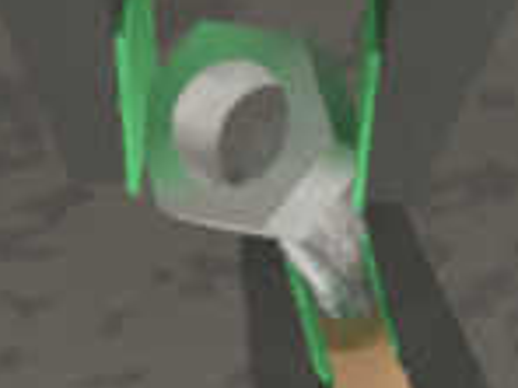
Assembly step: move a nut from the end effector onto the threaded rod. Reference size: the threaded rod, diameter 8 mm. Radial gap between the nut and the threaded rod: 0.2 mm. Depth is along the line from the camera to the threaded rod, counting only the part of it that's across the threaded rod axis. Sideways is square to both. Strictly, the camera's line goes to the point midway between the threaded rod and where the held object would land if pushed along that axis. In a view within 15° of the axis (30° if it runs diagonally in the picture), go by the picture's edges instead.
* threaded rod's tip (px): (288, 154)
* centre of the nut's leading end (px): (272, 142)
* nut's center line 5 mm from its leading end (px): (241, 129)
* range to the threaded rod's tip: 11.8 cm
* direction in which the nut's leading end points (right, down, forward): [0.34, 0.10, 0.93]
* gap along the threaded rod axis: 14 mm
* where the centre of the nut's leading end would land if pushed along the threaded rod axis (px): (307, 219)
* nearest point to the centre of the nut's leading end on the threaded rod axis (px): (251, 71)
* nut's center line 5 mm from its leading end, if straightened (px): (257, 109)
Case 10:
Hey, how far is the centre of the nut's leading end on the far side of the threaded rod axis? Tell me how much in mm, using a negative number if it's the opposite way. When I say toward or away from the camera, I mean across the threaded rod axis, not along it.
-6
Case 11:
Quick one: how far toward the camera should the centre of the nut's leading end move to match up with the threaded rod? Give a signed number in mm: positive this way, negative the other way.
-6
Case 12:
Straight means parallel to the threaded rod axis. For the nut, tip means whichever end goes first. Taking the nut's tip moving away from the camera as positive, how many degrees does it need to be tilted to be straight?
-8°
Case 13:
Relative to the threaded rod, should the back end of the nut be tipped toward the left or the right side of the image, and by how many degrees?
Toward the right side, 17 degrees
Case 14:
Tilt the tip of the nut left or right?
Left
